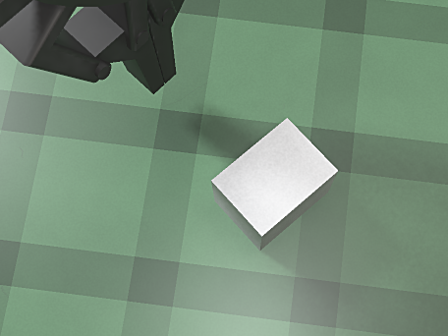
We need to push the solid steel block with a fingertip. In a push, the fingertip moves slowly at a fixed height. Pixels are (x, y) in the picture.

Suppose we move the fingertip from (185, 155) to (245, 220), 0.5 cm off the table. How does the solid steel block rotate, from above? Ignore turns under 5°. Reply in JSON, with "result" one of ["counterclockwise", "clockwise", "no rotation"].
{"result": "counterclockwise"}
